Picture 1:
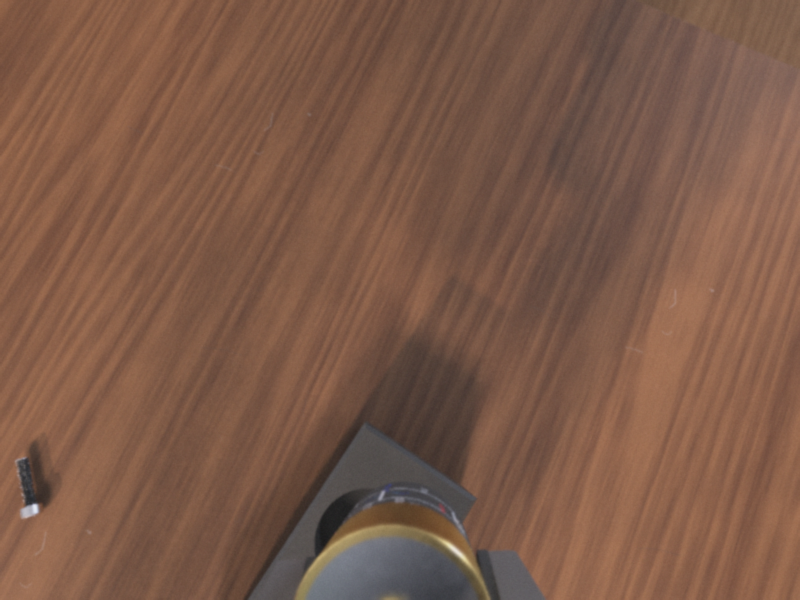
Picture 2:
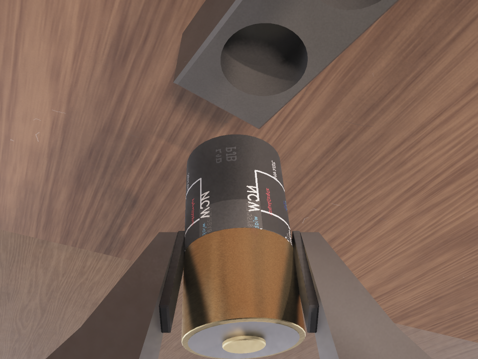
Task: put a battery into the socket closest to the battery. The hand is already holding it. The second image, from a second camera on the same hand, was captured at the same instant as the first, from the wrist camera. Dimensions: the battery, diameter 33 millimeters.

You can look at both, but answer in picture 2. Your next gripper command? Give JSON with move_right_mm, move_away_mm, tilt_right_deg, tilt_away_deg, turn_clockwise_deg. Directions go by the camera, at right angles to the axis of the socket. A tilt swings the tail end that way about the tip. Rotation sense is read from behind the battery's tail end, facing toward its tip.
{"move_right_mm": 10.7, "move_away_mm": -8.4, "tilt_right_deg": -5, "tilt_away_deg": 0, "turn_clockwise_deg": 0}
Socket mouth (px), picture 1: (366, 542)
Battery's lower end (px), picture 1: (404, 547)
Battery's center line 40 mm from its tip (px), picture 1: (397, 594)
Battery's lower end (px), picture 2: (233, 166)
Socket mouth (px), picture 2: (263, 62)
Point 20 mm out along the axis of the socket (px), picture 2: (264, 95)
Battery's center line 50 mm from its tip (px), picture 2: (241, 302)
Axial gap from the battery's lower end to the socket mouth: 48.3 mm
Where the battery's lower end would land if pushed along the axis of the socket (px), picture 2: (237, 78)
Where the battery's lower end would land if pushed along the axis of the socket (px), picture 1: (397, 514)
